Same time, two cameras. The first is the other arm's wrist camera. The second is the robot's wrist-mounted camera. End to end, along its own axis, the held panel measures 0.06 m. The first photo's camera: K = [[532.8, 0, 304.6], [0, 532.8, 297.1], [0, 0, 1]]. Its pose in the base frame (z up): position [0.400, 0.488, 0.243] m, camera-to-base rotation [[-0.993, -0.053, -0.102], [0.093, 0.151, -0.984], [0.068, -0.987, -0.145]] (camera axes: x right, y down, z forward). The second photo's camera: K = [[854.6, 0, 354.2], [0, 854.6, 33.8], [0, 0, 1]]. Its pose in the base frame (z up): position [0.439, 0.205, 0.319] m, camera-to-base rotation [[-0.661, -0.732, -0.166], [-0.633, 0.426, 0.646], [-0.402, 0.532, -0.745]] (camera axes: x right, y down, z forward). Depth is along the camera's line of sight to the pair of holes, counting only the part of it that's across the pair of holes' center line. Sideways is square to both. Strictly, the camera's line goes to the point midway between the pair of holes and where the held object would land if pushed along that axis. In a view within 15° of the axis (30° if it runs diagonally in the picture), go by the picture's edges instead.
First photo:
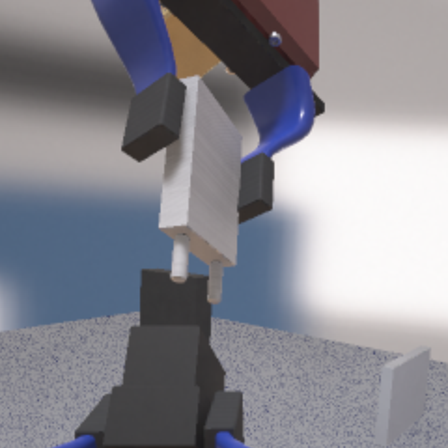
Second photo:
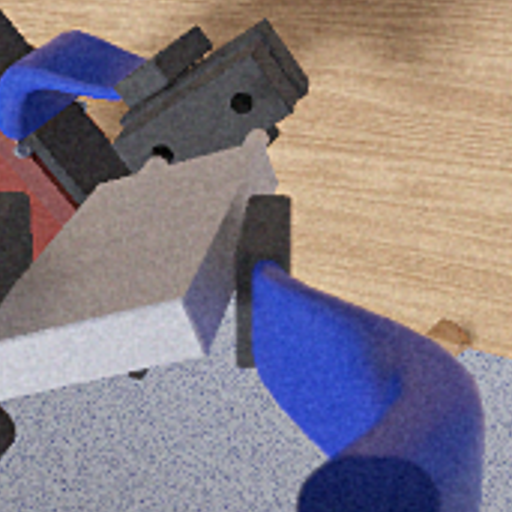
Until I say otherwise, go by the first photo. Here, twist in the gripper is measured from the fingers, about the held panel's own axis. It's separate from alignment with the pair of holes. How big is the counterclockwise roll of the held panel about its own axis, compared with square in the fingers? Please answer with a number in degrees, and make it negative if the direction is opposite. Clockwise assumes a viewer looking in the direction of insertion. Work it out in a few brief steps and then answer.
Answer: Across its leading end, its midline runs from [191, 293] to [204, 291]
Square in the fingers, that would run from [192, 293] to [202, 291]
So it's rolled about 20° counterclockwise
Final answer: 20

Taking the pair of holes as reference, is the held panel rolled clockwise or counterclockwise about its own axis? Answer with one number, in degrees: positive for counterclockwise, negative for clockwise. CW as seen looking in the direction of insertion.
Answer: -15

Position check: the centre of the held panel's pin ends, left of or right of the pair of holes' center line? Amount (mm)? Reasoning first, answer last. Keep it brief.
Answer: Leading end at [197, 292], pair of holes at [183, 350]
Gap along the axis ≈ 18.8 mm
Pushed straight in, it lands at [191, 356]
Its miss has a component of 7.9 px right
Scale that way ≈ 3.9 px/mm
Offset = 7.9 / 3.9 = 2.0 mm
Final answer: 2.0 mm right

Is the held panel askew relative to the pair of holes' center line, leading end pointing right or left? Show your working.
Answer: Leading end at [197, 292]
50 mm back along its center line: [208, 137]
If it were straight, that would be at [211, 149]
The difference has a component of 4.4 px left
At about 3.27 px/mm, that's 4.4 / 3.27 = 1.3 mm
Its tail end leans asin(1.3 / 50) = 1° that way, so its leading end points right
Final answer: Right

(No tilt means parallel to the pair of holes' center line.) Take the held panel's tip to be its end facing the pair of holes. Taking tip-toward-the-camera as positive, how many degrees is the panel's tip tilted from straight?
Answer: -7 degrees

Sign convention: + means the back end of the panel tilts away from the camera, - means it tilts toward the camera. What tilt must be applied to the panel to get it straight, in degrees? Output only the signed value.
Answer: +7

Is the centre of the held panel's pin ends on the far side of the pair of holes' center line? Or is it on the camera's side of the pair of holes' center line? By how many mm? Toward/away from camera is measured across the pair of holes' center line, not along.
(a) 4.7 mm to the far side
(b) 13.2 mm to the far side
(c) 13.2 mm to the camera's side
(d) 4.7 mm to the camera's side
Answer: a
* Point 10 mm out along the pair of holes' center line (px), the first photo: [187, 314]
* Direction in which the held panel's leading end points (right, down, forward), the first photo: [-0.01, 0.96, -0.29]
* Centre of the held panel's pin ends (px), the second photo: [208, 151]
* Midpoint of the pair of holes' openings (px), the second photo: [201, 129]
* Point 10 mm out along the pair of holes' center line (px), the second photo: [192, 145]
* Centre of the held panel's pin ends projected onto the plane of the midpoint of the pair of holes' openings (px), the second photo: [223, 119]

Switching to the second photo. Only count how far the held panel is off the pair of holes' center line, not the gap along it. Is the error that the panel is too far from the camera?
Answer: No

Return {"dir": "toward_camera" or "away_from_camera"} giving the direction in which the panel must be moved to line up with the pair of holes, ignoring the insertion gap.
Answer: {"dir": "away_from_camera"}
